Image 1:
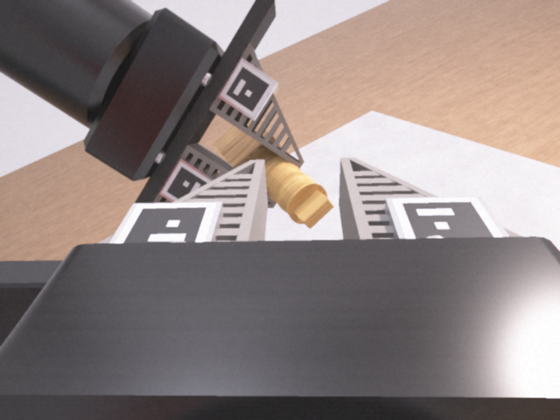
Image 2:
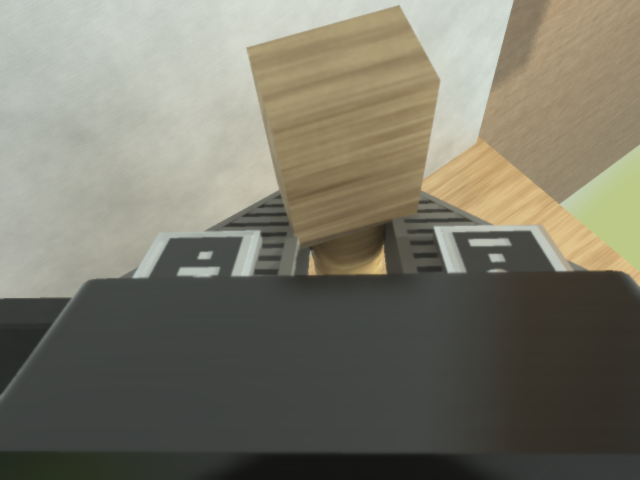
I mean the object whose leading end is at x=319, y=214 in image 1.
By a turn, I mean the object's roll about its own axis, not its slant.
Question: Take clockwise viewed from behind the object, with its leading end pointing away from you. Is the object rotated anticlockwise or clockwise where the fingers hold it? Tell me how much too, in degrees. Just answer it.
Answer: anticlockwise, 17 degrees
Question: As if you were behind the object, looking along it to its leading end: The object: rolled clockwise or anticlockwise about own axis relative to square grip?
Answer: anticlockwise
